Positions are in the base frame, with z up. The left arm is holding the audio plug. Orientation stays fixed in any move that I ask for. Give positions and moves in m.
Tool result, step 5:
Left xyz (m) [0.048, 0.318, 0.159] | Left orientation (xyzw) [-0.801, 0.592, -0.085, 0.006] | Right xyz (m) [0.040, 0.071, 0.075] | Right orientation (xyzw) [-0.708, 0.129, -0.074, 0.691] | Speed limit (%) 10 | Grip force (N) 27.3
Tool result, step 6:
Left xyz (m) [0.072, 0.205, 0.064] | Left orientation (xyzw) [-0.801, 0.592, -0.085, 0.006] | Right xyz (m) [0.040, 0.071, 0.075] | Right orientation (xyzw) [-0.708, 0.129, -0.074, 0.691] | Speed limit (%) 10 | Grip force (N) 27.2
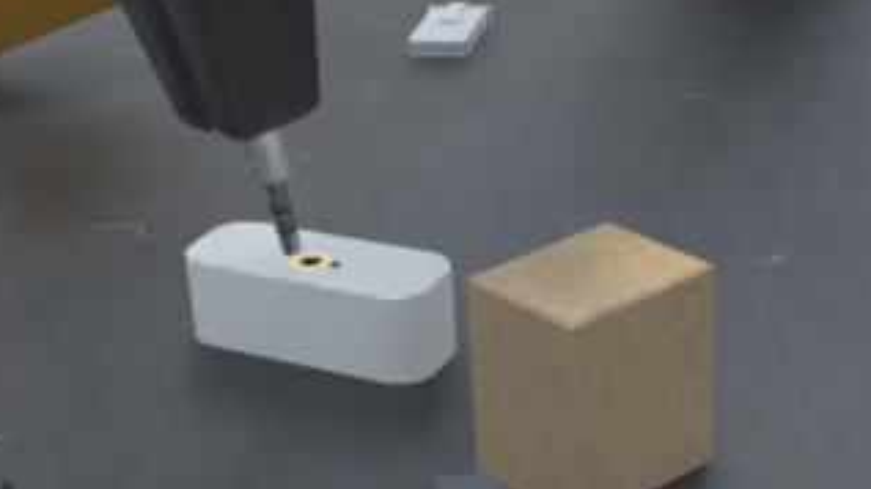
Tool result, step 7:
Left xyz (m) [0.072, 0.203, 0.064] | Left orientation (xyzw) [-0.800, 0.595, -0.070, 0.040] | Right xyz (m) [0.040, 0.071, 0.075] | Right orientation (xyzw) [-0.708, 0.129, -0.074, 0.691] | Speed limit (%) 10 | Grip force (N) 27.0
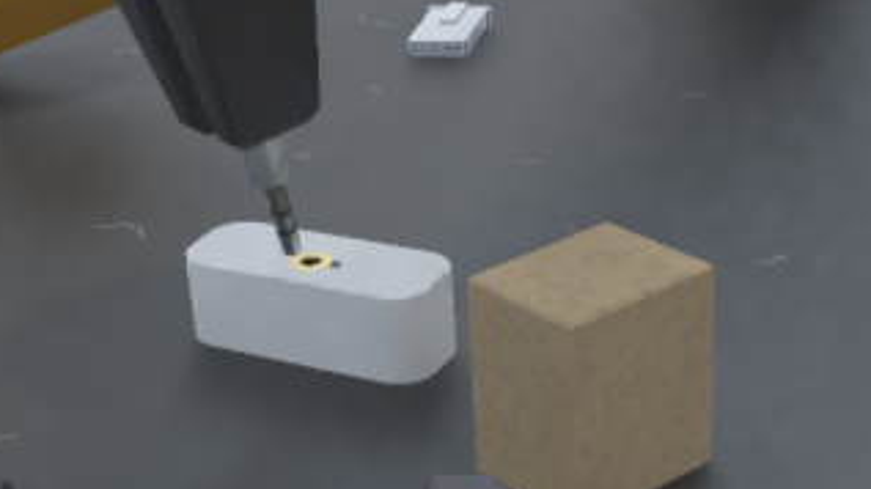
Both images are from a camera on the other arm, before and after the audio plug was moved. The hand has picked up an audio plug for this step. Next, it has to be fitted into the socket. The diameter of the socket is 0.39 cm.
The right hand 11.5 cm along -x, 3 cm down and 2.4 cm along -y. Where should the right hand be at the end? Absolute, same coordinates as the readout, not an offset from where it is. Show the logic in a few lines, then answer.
Now at [0.040, 0.071, 0.075]
Move by [-0.115, -0.024, -0.030]
x: 0.040 - 0.115 = -0.075
y: 0.071 - 0.024 = 0.047
z: 0.075 - 0.030 = 0.045
Answer: [-0.075, 0.047, 0.045]
